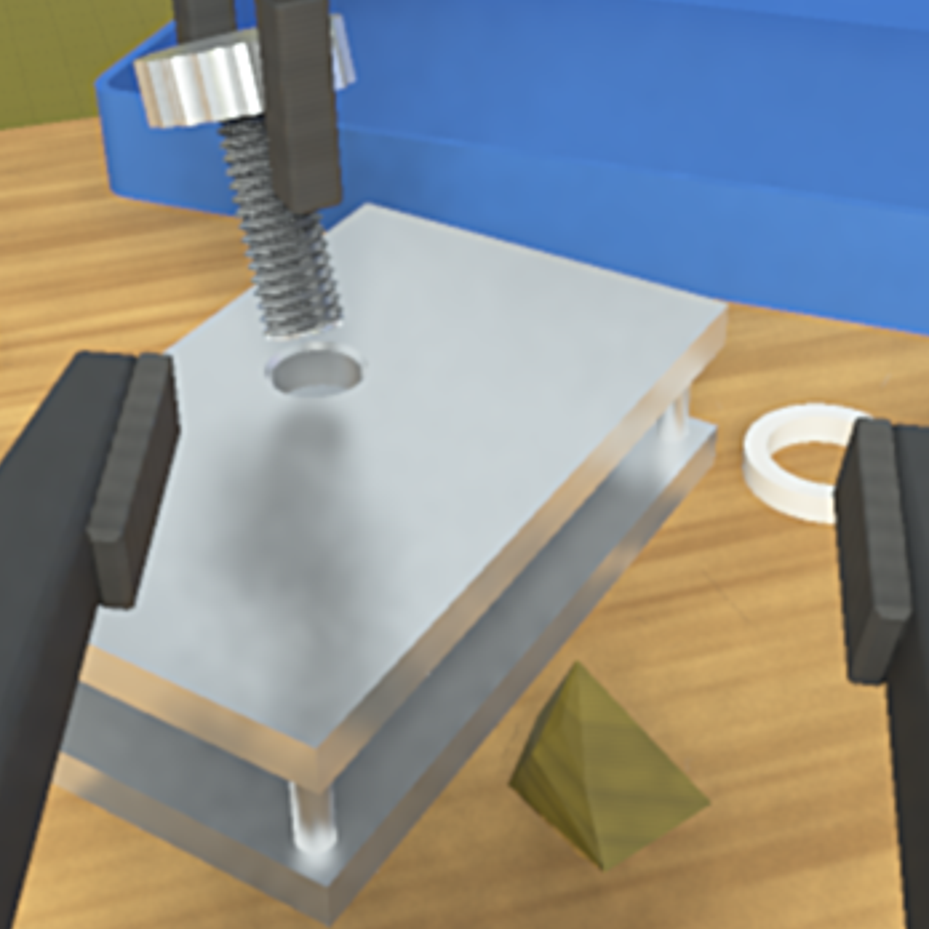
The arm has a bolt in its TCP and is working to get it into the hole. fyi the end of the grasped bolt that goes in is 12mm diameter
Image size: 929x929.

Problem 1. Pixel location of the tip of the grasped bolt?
[305, 328]
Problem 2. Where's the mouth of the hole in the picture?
[316, 368]
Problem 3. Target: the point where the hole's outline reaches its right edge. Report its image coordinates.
[361, 365]
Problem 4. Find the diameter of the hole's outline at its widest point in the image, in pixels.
92
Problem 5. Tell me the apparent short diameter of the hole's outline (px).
50
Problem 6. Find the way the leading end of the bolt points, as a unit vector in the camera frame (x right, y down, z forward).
[0.21, 0.93, 0.29]
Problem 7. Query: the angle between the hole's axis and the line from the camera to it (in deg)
57
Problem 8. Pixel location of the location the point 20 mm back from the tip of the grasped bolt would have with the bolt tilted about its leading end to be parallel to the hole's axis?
[296, 202]
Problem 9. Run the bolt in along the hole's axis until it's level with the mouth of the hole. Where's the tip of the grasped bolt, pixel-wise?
[308, 382]
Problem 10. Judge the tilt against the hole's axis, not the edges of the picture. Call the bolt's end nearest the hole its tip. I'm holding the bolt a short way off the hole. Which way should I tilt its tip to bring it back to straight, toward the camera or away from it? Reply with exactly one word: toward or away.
away
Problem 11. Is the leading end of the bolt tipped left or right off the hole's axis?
right
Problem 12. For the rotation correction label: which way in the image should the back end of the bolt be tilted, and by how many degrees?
Right, 9°
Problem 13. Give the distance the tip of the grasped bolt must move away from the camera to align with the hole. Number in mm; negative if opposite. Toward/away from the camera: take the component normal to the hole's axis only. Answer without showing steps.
3
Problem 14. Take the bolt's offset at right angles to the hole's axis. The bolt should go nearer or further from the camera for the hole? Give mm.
Further, 3 mm.
